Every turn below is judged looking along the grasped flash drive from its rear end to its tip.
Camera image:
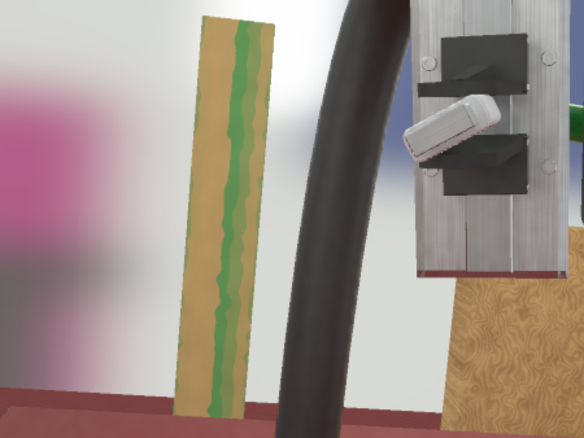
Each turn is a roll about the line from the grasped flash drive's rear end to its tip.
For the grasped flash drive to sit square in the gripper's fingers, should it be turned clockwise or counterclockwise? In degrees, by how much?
Counterclockwise, 26°

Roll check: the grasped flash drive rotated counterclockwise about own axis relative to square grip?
No
